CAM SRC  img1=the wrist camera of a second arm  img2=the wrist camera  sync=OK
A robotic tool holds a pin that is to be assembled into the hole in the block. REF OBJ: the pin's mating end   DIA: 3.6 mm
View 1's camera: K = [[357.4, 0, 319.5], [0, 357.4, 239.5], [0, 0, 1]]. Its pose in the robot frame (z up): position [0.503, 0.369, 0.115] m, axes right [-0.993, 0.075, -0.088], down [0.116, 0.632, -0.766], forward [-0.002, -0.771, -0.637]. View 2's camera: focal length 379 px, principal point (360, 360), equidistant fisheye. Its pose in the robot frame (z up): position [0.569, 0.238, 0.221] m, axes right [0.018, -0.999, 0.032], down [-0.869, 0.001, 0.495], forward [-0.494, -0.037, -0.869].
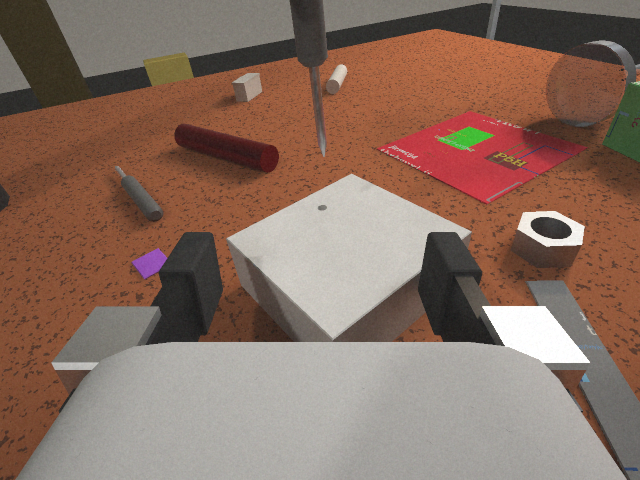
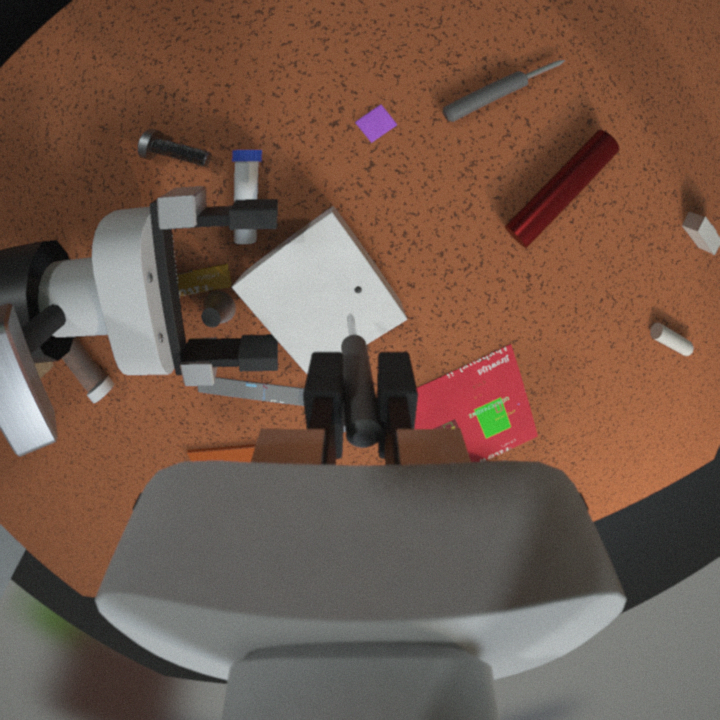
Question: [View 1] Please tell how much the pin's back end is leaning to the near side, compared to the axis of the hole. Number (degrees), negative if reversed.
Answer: -2
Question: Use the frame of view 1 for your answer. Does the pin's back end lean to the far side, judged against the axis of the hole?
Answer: Yes
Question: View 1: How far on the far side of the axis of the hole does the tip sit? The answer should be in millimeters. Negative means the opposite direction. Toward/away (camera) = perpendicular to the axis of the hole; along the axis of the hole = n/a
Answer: -5
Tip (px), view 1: (323, 156)
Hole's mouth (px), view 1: (322, 207)
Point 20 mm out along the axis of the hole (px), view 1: (318, 169)
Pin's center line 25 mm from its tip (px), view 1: (316, 92)
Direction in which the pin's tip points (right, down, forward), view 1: [0.11, 0.78, 0.61]
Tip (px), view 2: (350, 313)
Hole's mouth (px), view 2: (358, 289)
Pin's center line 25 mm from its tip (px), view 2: (352, 334)
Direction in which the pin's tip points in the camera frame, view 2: [-0.06, -0.47, 0.88]
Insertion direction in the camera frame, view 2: [-0.03, -0.49, 0.87]
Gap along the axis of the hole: 28 mm
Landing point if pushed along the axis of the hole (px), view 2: (349, 294)
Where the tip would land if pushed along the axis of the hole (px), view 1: (328, 212)
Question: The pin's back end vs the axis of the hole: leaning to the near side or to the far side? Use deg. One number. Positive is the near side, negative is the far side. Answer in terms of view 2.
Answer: 1
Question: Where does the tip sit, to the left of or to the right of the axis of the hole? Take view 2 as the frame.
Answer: Left
